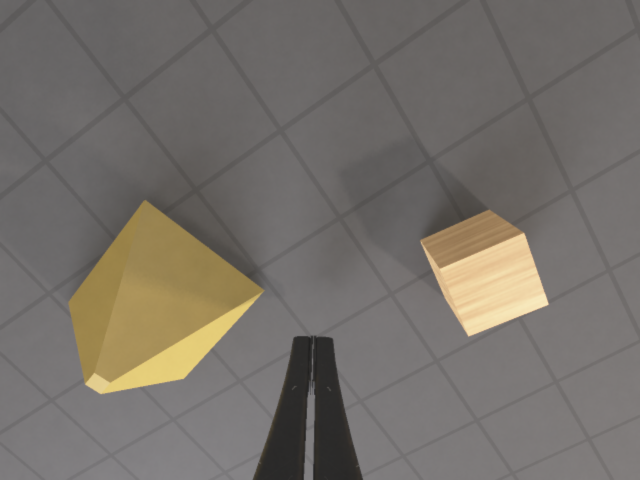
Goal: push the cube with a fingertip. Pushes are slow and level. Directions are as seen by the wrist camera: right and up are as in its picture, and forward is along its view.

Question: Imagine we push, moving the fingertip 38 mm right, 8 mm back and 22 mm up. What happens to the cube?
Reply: It slides, and turns clockwise by about 10° (seen from above).

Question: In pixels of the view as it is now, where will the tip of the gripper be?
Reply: (448, 271)

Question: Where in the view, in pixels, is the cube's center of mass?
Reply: (479, 269)

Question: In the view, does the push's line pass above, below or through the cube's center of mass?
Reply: Above it
